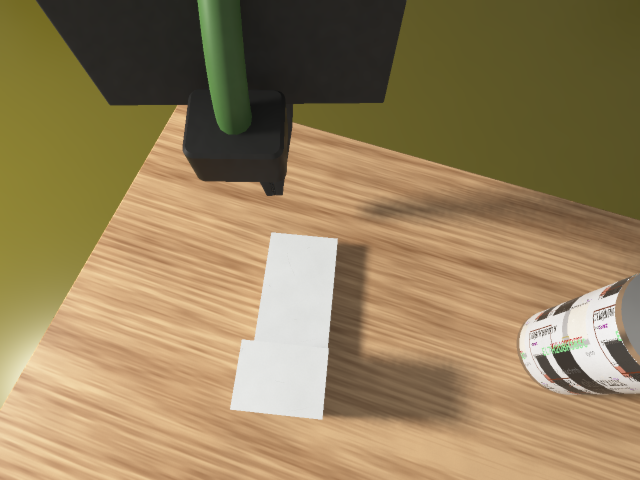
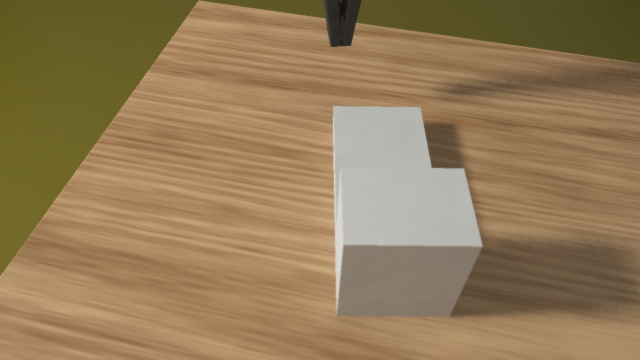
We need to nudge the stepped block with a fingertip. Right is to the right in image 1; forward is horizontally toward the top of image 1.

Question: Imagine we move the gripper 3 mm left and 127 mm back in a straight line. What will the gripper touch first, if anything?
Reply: The stepped block
